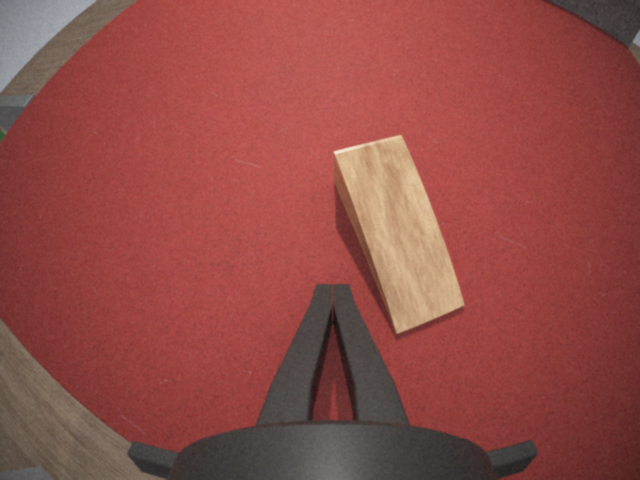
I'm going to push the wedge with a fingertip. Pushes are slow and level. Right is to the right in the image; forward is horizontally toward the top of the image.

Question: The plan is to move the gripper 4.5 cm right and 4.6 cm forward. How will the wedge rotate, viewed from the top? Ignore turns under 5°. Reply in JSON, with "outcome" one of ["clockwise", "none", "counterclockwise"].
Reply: {"outcome": "counterclockwise"}

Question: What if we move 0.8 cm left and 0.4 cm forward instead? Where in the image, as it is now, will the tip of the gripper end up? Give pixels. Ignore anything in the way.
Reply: (318, 288)

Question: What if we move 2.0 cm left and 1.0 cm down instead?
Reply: (297, 298)

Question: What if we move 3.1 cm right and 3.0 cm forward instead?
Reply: (385, 241)
